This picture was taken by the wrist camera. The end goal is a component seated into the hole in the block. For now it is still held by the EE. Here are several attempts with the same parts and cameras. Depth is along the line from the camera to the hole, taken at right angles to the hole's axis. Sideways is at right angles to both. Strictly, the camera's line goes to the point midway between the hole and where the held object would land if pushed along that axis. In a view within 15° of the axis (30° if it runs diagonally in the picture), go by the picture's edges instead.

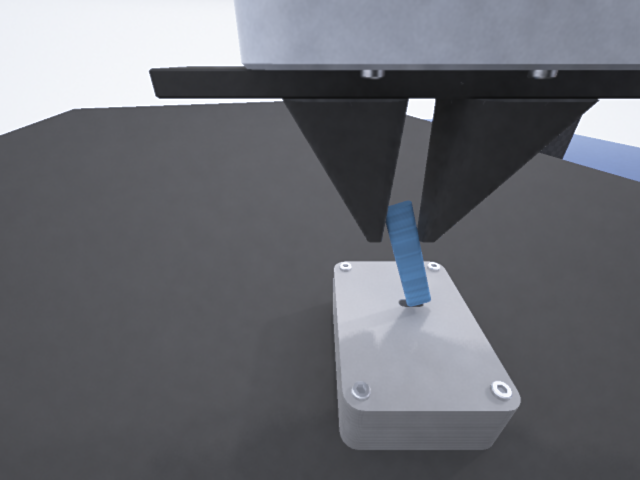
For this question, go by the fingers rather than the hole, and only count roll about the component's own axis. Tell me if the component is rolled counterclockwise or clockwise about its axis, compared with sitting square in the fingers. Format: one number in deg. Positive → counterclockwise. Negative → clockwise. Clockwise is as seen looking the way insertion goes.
0
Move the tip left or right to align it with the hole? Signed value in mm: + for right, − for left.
-2.7
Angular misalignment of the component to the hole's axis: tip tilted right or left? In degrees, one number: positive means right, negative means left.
18
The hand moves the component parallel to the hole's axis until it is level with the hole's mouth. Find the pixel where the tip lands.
(417, 306)
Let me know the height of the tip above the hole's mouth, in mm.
2.8

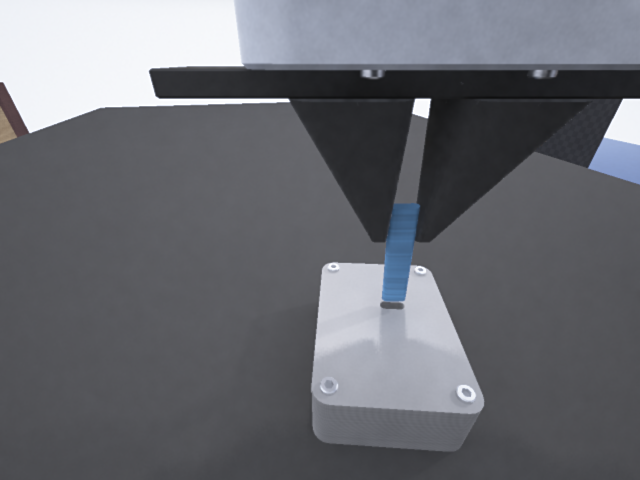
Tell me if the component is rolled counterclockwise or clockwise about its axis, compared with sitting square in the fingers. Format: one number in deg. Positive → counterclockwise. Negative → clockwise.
-5
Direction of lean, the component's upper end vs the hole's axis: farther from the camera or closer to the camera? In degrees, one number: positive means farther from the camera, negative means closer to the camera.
-6
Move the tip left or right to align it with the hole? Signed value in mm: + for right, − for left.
0.0
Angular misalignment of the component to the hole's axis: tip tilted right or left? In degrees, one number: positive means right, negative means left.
2
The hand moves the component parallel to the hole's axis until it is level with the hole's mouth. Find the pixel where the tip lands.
(392, 305)
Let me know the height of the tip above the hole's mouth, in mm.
4.1

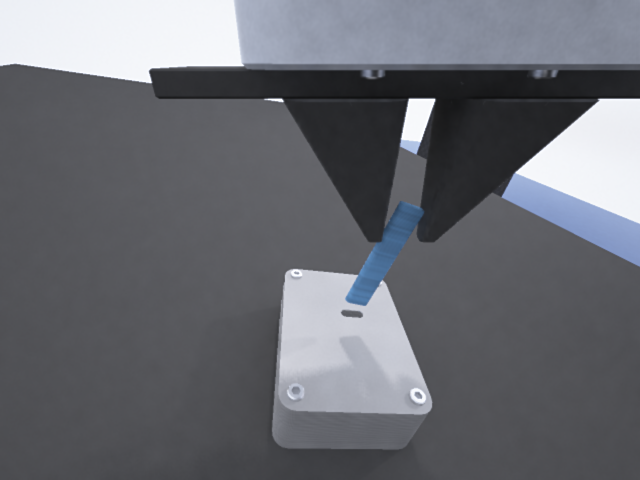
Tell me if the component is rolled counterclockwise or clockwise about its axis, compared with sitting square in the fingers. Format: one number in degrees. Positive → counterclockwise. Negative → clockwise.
8
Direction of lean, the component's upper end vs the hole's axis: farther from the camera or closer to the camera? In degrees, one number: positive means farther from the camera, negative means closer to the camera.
5
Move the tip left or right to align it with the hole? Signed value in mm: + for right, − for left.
0.0
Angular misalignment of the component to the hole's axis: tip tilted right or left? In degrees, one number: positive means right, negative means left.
-11
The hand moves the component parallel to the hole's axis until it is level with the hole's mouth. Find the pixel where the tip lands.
(348, 326)
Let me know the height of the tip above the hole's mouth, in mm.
14.0

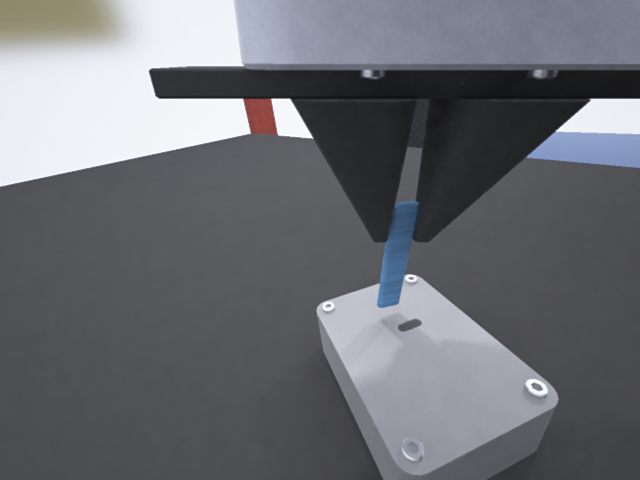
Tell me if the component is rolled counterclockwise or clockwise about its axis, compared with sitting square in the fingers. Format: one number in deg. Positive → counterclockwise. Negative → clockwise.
18
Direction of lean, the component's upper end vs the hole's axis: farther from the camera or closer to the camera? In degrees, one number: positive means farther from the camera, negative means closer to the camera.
-2
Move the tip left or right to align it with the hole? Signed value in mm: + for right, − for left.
8.5
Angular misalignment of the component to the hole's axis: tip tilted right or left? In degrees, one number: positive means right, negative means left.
-8
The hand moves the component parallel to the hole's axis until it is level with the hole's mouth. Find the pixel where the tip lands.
(388, 313)
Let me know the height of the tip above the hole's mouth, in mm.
5.6

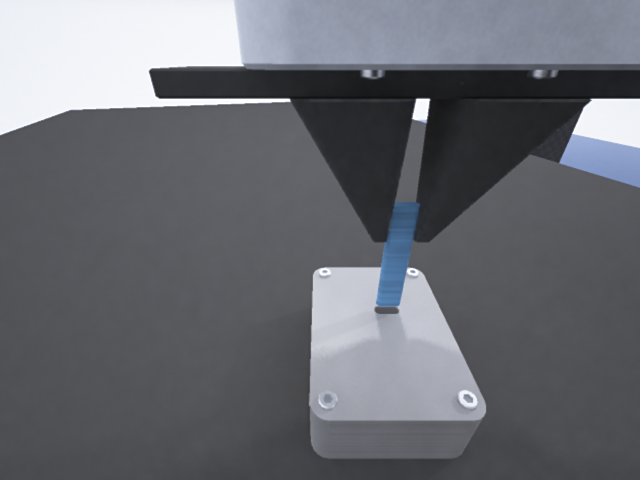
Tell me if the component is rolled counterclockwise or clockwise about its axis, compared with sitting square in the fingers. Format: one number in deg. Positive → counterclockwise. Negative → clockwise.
0
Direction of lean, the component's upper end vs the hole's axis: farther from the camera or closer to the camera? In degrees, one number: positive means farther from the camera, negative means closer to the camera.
0
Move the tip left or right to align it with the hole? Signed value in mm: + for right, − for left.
0.0
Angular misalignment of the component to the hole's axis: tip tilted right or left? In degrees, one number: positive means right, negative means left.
0
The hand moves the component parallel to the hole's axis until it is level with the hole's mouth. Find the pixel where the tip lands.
(386, 309)
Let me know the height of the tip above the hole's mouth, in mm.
3.7

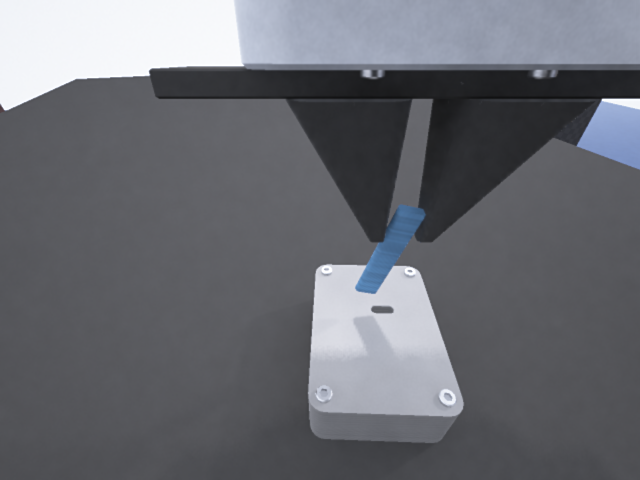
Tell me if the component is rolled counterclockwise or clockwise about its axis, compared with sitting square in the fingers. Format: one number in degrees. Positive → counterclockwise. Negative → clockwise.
-1
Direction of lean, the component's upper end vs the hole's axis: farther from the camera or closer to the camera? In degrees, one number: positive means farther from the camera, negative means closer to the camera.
-3
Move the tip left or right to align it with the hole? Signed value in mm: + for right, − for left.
8.3
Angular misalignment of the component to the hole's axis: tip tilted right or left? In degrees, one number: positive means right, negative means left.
-15
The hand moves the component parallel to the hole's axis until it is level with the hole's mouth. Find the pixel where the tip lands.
(363, 308)
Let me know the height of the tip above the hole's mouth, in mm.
12.1
